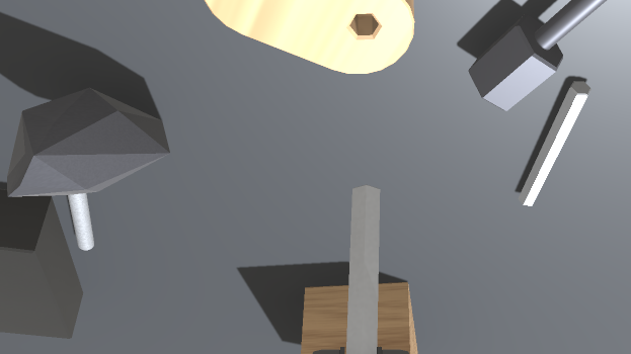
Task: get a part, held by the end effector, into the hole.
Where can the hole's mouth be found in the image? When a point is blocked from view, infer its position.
(364, 26)
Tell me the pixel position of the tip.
(366, 191)
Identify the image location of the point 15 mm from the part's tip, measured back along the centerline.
(363, 280)
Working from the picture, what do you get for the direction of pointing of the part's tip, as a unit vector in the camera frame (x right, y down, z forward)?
[0.03, -0.93, 0.37]
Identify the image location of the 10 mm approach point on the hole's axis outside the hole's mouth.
(363, 65)
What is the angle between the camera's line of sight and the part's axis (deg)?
60
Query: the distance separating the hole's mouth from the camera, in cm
12.3 cm
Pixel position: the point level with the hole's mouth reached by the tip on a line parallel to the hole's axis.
(367, 27)
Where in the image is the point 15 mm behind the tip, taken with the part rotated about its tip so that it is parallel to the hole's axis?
(365, 275)
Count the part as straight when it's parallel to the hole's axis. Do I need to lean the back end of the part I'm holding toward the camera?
Yes.
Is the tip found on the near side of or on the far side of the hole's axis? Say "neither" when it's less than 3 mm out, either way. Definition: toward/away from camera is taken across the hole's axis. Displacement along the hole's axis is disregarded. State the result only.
neither
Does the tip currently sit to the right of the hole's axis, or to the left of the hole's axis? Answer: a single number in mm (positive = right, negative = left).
0.7
